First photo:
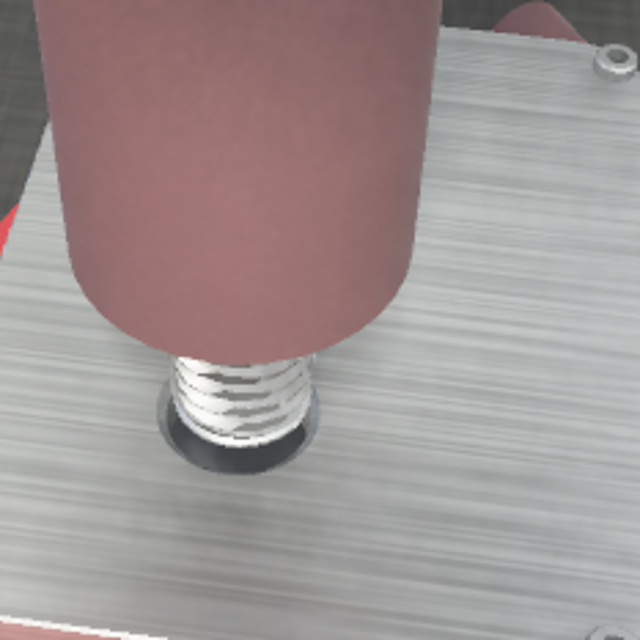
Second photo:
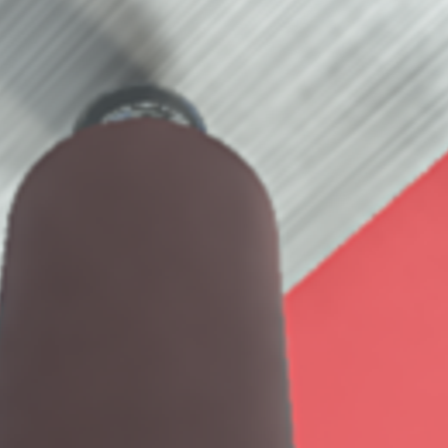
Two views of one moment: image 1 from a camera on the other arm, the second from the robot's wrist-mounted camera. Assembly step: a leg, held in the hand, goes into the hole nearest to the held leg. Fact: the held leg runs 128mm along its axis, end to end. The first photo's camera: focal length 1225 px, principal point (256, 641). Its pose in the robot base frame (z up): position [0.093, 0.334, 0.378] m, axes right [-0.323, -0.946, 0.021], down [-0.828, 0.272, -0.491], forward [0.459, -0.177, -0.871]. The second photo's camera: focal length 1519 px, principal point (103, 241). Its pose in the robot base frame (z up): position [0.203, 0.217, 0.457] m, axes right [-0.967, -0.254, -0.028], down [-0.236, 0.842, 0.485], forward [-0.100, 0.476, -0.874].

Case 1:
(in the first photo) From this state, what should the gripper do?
It's lined up and straight, so slide it straight in.
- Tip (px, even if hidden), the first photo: (242, 395)
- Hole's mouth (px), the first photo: (238, 409)
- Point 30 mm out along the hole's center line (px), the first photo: (241, 200)
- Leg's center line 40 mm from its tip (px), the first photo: (239, 81)
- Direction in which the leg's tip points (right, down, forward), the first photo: [0.00, 0.49, 0.87]
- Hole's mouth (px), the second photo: (139, 145)
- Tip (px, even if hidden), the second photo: (143, 154)
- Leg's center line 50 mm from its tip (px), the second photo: (138, 364)
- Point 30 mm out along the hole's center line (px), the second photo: (137, 253)
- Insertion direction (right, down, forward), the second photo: [0.03, -0.49, 0.87]
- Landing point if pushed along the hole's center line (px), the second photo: (144, 145)
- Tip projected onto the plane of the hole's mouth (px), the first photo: (241, 412)
